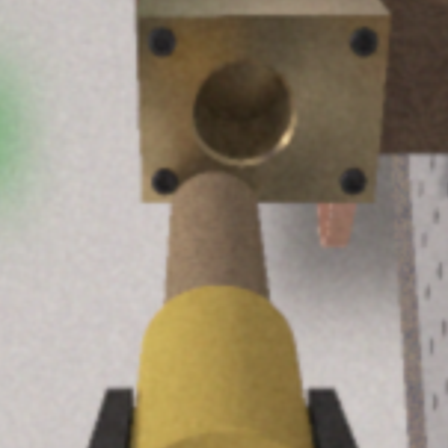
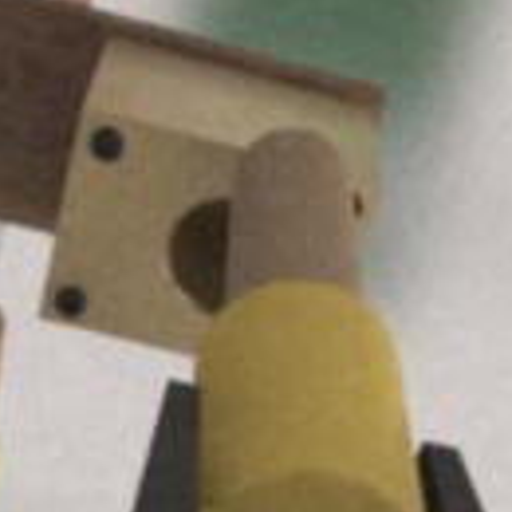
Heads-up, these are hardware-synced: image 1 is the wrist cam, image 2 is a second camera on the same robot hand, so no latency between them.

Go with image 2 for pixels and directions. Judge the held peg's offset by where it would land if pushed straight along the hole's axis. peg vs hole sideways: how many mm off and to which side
11 mm, right

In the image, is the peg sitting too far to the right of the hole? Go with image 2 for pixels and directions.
Yes

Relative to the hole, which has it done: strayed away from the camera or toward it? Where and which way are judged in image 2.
toward

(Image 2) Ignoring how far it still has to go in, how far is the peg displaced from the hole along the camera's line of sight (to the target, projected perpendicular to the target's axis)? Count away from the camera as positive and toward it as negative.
-18 mm
